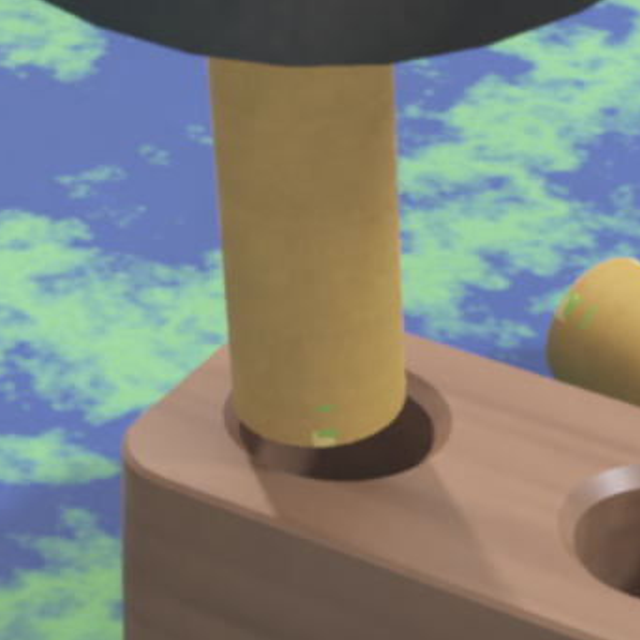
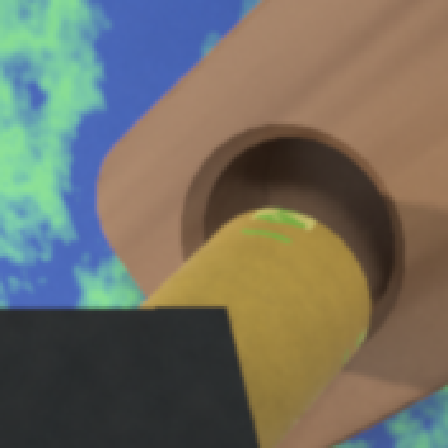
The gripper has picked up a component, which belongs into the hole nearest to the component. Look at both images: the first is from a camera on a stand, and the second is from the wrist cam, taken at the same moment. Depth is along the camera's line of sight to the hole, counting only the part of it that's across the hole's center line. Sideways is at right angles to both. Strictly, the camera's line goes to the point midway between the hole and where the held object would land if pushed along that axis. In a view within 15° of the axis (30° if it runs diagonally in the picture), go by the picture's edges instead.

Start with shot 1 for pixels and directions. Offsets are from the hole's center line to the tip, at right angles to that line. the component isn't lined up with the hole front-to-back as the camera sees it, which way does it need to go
back, away from the camera

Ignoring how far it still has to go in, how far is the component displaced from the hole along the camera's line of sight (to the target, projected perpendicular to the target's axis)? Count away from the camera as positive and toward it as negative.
-2.7 mm

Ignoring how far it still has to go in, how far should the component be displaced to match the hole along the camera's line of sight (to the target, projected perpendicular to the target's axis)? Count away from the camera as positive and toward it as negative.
+2.7 mm

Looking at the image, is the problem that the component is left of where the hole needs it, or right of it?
It's left of it.

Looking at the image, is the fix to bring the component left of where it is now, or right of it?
The fix is to bring it right.

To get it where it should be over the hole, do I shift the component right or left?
right

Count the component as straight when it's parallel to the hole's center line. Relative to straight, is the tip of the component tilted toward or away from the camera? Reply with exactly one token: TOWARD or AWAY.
AWAY

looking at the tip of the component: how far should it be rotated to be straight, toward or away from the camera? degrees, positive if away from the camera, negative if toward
-3°

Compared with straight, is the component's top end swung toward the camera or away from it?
The top end is swung toward the camera.

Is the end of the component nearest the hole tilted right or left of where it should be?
right

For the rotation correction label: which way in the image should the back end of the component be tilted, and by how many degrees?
Right, 4°

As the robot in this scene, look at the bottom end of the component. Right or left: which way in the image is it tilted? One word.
right
